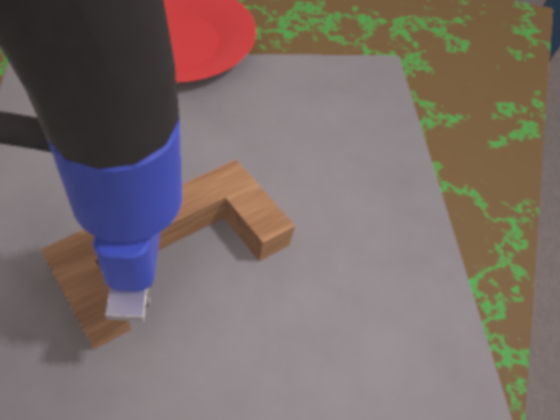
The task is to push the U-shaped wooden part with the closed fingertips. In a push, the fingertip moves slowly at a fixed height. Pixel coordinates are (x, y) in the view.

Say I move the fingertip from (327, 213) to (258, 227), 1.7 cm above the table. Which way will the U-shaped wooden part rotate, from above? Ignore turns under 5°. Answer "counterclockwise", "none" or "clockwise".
none
